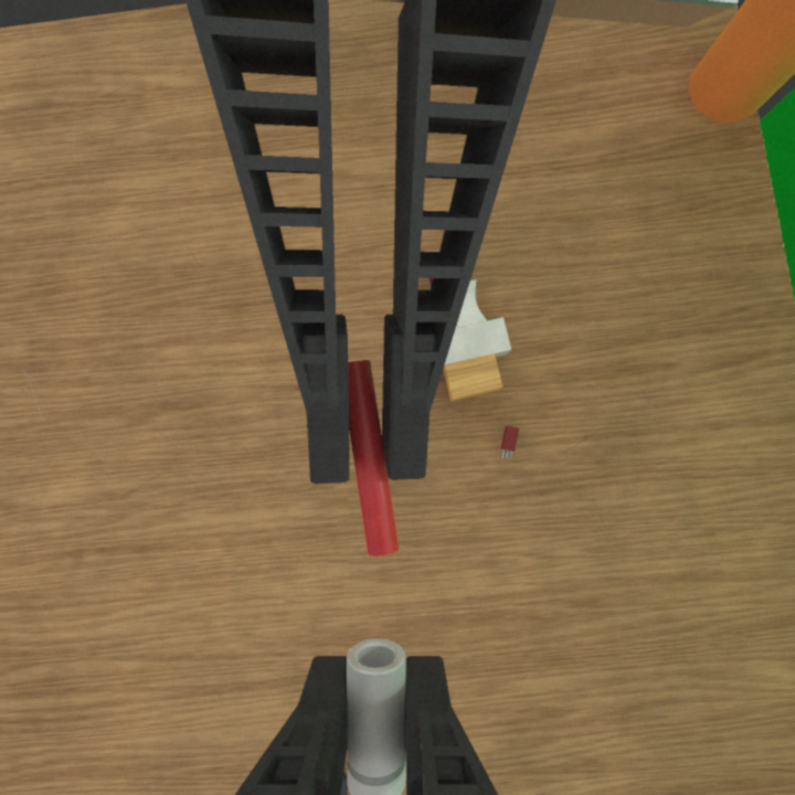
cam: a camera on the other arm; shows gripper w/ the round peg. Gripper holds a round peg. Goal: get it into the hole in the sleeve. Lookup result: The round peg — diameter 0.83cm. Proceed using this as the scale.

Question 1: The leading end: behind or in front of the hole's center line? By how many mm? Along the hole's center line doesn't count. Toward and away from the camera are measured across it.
Behind, 16.9 mm

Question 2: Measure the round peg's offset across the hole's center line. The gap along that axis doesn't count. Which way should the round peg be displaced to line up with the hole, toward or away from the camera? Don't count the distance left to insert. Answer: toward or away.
toward

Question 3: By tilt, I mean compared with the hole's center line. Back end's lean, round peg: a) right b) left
b

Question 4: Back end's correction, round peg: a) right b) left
a

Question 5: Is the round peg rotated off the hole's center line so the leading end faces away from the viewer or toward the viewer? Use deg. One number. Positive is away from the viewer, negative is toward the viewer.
-5

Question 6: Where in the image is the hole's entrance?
(376, 654)

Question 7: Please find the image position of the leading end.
(383, 550)

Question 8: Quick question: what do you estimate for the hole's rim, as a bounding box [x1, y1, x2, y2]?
[357, 643, 394, 666]

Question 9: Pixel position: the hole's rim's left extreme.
(357, 654)

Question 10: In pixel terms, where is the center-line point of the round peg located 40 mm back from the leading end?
(360, 399)

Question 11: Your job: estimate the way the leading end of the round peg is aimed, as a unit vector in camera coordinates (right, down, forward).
[0.15, 0.99, -0.03]

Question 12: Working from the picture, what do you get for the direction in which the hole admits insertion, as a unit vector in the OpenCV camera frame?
[0.00, 1.00, 0.05]

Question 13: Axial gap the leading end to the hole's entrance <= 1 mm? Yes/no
No

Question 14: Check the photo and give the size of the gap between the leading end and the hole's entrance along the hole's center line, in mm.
17.4 mm

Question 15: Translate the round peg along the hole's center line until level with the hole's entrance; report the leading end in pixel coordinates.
(383, 615)

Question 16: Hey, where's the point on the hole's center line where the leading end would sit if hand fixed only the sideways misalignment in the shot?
(376, 579)

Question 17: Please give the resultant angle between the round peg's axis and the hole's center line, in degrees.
10°
